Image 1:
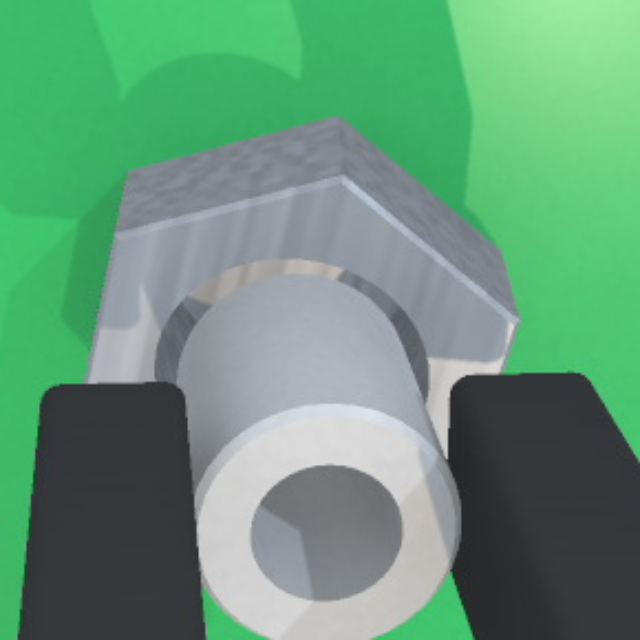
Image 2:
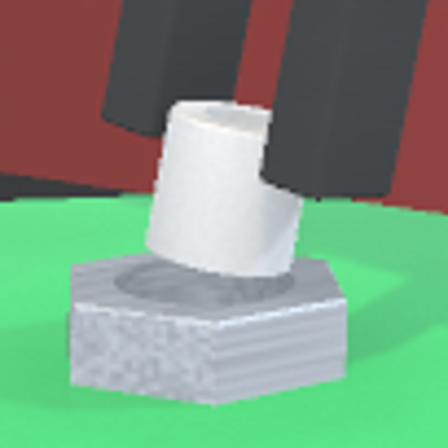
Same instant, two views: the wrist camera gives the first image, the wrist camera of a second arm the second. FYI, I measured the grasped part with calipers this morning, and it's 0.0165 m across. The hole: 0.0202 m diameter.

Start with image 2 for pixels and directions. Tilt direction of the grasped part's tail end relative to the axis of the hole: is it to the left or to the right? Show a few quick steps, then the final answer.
Leading end at (217, 254)
10 mm back along its center line: (234, 168)
If it were straight, that would be at (219, 166)
The difference has a component of 15.1 px to the right
At about 8.97 px/mm, that's 15.1 / 8.97 = 1.7 mm
Its tail end leans asin(1.7 / 10) = 10° that way, so its leading end points to the left
So: right
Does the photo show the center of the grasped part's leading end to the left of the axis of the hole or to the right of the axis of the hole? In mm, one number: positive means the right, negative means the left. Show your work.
Leading end at (217, 254), hole at (205, 280)
Gap along the axis ≈ 2.7 mm
Pushed straight in, it lands at (217, 277)
Its miss has a component of 12.1 px to the right
Scale that way ≈ 8.96 px/mm
Offset = 12.1 / 8.96 = 1.4 mm
So: 1.4
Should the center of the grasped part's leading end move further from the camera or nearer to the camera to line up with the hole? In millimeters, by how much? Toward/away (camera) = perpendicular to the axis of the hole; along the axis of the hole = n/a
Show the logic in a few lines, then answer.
Image 2: leading end at (217, 254), hole at (205, 280)
Image 1: leading end at (292, 380), hole at (290, 377)
Let g be the gap along the axis, d the offset away from image 2's camera, and s the offset to the right in image 2
s ≈ 1.4 mm
In image 2 it looks 2.9 mm out along the axis: 0.97 g + 0.26 d = 2.9
In image 1 it looks 0.2 mm out along the axis: 0.63 g - 0.57 d - 0.53 s = 0.2
Solving: g = 2.6 mm, d = 1.3 mm
So: 1.3 mm nearer
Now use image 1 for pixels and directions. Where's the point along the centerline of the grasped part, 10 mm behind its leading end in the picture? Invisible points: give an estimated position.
(312, 471)
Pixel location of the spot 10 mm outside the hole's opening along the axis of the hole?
(291, 479)
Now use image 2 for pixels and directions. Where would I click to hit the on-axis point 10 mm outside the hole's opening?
(206, 192)
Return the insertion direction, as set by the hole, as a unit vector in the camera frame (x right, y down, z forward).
[-0.03, 1.00, 0.09]
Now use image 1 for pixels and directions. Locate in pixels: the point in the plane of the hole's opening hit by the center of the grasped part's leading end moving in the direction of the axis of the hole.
(291, 355)
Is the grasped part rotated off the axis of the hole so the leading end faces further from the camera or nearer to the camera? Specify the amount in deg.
7° further
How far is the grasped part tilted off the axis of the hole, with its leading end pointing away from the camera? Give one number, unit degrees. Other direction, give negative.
7
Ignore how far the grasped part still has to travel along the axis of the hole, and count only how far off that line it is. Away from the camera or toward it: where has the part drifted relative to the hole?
Toward it
